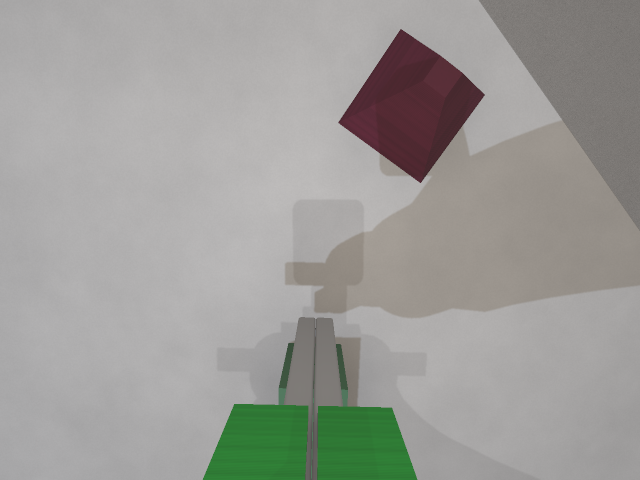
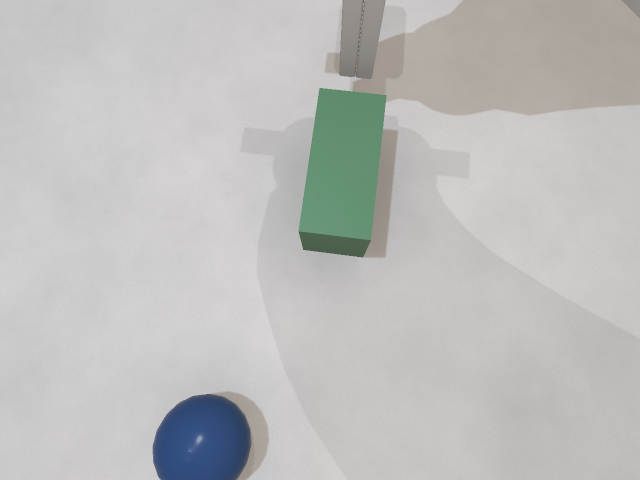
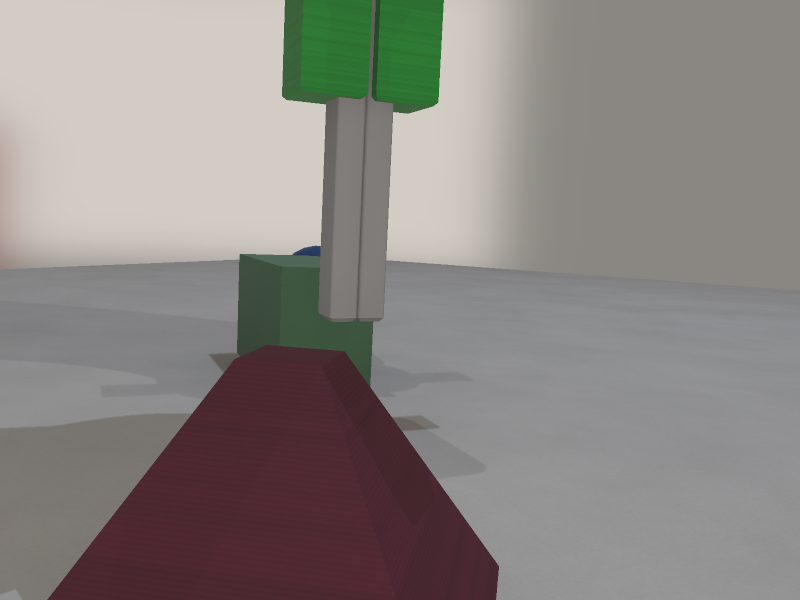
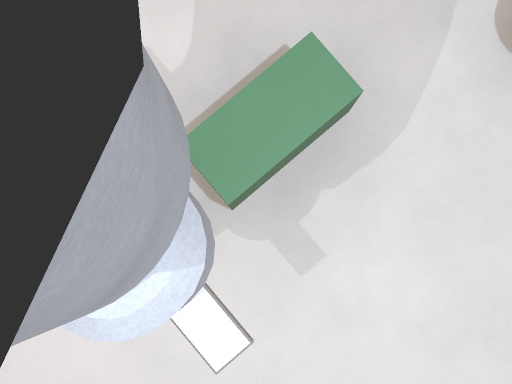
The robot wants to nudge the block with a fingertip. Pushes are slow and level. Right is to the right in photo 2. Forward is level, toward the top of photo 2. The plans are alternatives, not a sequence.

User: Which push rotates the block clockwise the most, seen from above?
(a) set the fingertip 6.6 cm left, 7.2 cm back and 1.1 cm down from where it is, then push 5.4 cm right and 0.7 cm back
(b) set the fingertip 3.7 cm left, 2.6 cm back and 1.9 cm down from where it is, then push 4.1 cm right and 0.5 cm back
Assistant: (b)
